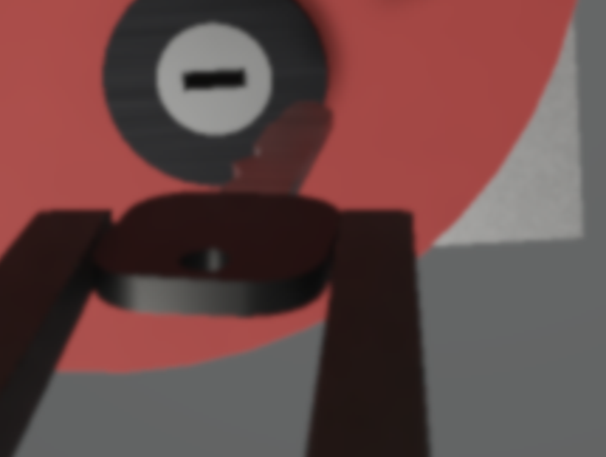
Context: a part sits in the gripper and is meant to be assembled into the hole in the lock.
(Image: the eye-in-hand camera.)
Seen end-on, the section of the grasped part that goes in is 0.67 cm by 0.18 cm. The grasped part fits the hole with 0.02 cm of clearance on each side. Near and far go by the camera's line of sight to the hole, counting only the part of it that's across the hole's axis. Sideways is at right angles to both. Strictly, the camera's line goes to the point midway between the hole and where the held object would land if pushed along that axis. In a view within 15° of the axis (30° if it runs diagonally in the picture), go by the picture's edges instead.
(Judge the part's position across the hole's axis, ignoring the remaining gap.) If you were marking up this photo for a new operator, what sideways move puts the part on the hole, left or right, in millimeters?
Left, 10.5 mm

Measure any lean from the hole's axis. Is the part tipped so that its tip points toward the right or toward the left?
Its tip points toward the right.

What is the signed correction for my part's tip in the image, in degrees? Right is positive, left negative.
-6°

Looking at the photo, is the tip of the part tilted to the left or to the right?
To the right.
